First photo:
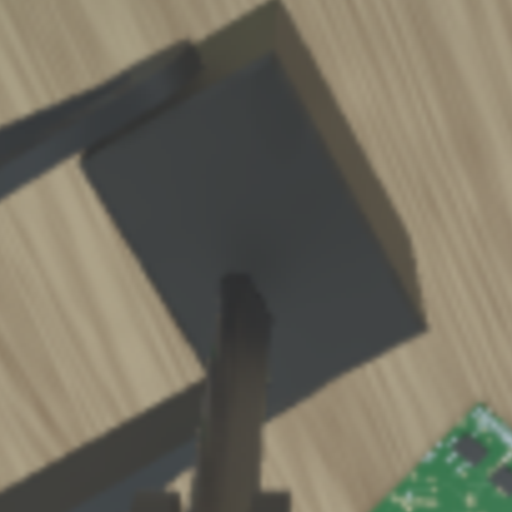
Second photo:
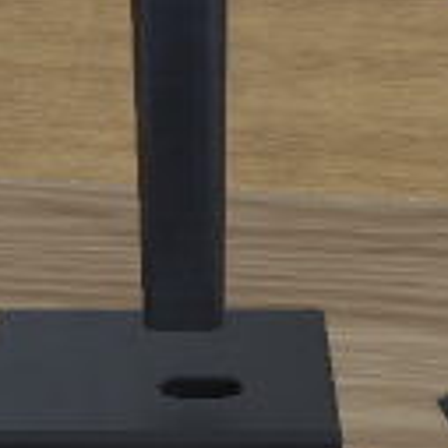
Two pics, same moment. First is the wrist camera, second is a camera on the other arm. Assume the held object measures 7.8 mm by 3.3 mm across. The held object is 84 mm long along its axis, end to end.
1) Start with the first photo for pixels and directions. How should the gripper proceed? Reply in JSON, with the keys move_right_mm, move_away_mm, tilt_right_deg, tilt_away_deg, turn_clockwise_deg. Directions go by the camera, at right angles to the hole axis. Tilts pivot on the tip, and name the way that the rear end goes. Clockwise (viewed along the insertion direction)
{"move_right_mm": 0.0, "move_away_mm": 1.9, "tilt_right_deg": 0, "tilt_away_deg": 0, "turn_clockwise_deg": 0}
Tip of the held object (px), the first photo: (246, 305)
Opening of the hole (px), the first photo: (246, 304)
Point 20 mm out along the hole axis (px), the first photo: (240, 363)
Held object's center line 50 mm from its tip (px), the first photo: (226, 485)
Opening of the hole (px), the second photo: (200, 386)
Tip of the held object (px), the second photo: (183, 322)
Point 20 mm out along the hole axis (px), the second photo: (199, 191)
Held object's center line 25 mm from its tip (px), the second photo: (179, 54)
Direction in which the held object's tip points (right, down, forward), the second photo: [0.00, 0.77, 0.64]
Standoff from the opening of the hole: 6 mm
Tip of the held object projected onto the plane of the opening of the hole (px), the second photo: (184, 380)
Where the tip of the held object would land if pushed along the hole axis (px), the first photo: (247, 287)
